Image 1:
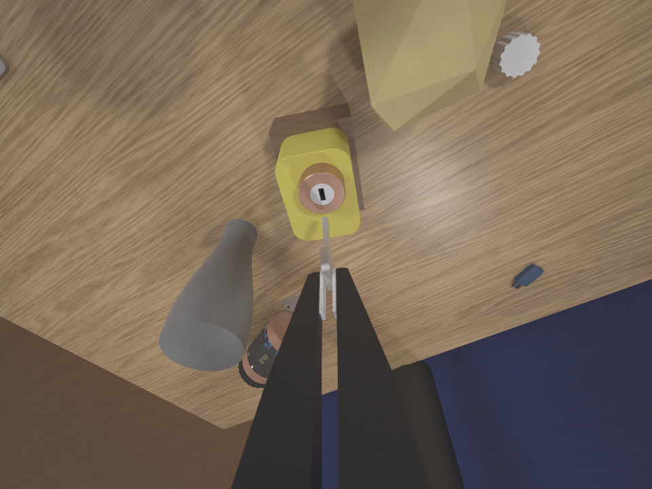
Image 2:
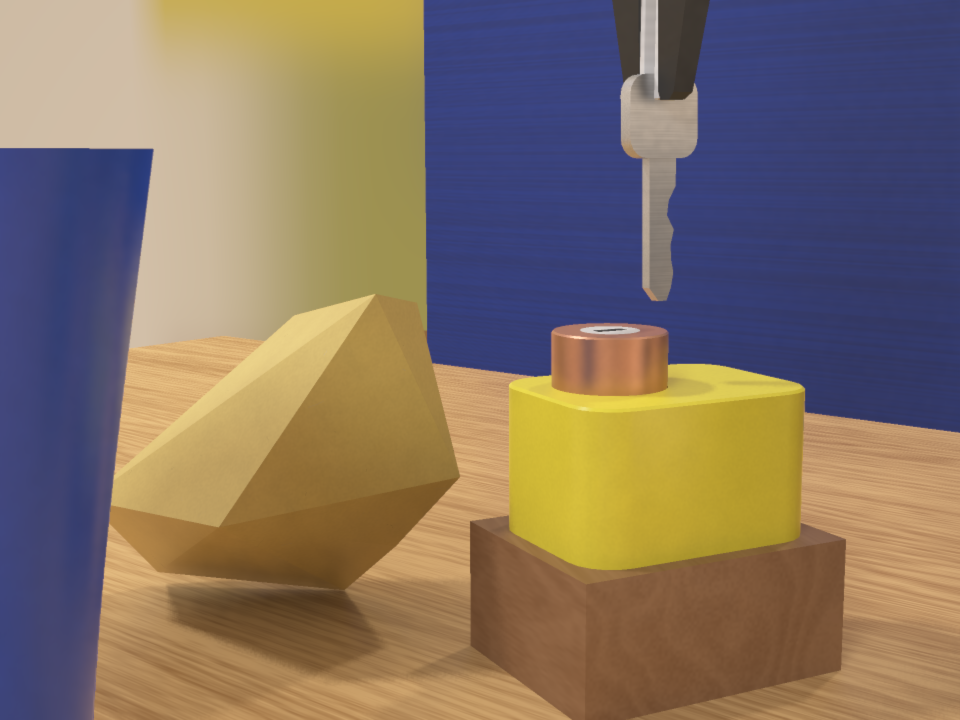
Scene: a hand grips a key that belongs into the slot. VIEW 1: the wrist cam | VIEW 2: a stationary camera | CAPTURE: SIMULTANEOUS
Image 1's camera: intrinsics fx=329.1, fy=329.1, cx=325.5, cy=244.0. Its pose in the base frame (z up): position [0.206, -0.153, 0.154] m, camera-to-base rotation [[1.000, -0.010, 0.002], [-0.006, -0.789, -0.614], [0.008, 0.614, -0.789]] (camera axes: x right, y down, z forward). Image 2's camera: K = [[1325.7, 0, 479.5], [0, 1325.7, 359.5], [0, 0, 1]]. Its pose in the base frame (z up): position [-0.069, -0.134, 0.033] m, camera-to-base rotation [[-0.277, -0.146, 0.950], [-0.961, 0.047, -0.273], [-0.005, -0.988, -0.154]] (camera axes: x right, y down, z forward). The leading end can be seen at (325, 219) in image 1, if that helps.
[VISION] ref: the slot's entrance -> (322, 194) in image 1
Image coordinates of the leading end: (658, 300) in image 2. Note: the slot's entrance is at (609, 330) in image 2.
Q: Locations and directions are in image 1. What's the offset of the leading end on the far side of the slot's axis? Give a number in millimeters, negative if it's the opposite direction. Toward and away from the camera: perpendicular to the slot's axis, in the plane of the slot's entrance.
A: 13
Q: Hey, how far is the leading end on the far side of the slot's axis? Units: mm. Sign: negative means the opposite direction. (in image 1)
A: 13
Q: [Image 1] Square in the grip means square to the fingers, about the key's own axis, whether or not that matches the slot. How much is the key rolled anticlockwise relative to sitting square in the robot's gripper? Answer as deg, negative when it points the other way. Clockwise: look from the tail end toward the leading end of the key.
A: 0
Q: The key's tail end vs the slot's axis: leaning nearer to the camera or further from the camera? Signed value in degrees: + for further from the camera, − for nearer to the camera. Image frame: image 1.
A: 0
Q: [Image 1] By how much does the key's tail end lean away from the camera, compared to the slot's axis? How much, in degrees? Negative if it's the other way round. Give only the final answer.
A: 0
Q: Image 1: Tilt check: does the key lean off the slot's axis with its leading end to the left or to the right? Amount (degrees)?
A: 1° left
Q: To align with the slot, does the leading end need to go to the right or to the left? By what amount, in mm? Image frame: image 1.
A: 2 mm left
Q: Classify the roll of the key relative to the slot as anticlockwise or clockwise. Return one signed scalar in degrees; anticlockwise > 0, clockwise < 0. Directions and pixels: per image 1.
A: 2
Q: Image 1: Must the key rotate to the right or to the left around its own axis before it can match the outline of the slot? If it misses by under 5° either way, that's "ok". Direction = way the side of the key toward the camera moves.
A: ok
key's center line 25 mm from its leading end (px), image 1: (327, 247)
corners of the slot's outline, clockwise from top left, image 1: (317, 188), (323, 187), (326, 199), (320, 200)
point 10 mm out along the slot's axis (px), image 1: (322, 203)
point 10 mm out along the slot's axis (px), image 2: (610, 285)
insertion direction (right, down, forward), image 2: [0.00, 0.99, 0.15]
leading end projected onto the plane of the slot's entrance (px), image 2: (658, 327)
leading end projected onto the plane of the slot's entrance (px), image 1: (325, 213)
